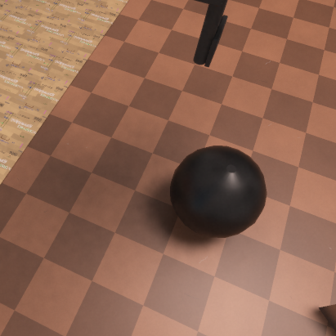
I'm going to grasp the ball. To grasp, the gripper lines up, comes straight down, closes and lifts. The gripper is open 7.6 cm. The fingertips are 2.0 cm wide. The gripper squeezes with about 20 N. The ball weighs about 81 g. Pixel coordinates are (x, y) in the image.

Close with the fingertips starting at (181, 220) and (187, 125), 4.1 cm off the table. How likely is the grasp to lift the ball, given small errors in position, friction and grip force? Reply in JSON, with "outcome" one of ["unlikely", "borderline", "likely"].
{"outcome": "borderline"}
